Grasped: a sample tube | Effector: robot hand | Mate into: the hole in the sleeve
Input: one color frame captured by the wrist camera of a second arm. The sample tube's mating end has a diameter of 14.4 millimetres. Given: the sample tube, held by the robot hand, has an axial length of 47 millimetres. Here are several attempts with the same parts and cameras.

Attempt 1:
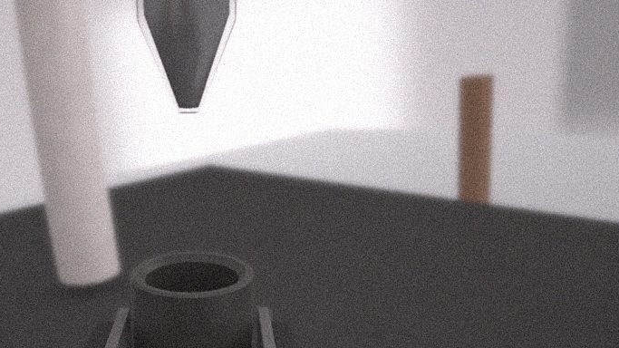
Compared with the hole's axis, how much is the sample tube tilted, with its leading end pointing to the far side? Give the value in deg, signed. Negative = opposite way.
0.0
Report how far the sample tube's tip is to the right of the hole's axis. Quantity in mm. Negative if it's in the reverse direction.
0
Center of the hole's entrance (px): [191, 271]

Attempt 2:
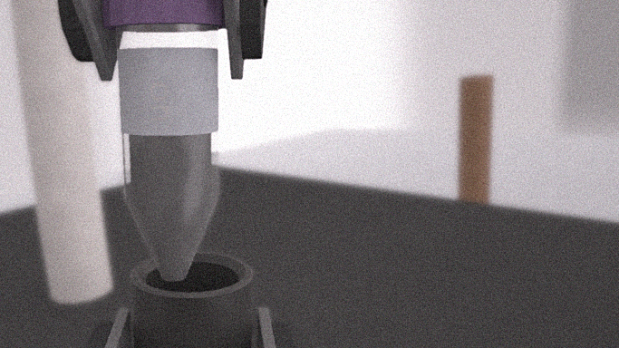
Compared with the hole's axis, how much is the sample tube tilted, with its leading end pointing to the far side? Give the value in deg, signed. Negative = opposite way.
-2.9
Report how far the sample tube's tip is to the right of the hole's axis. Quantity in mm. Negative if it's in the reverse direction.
-3
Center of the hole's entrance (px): [191, 271]

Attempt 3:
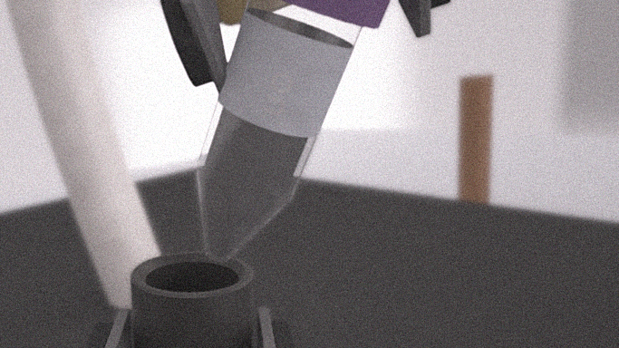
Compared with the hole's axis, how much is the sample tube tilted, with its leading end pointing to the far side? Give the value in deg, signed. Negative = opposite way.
+10.7
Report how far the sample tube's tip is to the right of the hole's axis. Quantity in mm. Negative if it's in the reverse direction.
+4
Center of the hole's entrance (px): [191, 271]
